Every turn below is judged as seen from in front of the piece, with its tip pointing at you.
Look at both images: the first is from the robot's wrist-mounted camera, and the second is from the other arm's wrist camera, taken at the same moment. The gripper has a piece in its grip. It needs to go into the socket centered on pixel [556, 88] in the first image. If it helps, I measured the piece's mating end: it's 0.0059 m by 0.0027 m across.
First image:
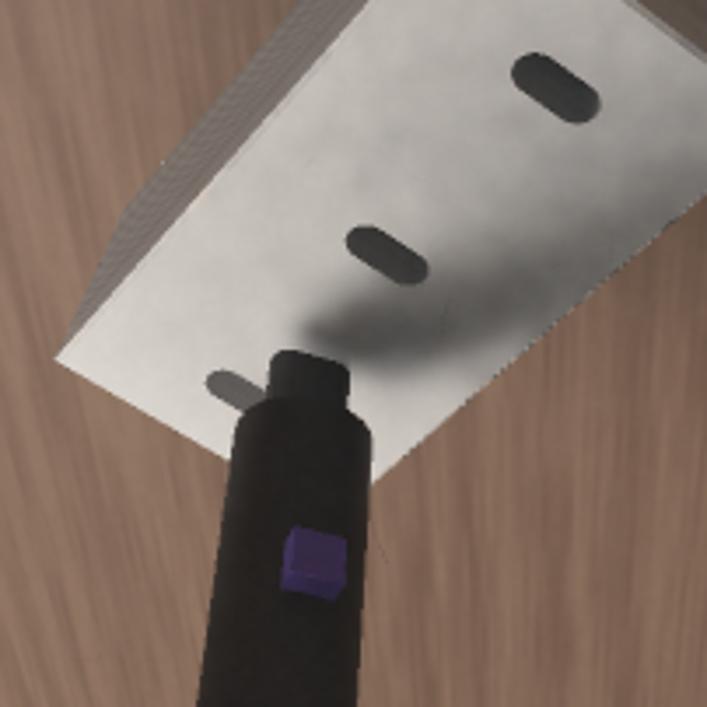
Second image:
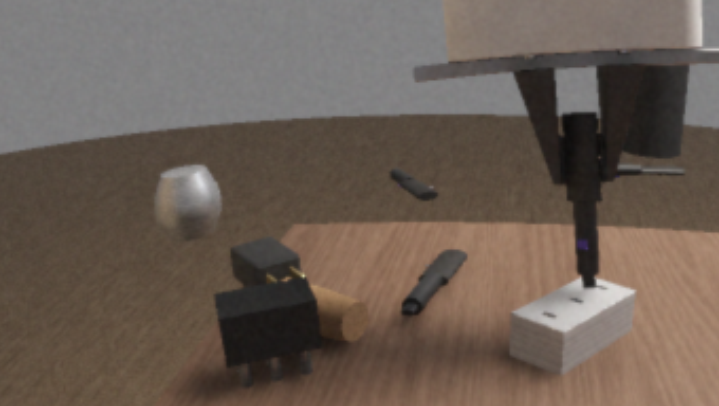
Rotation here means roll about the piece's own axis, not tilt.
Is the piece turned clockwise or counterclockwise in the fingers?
counterclockwise
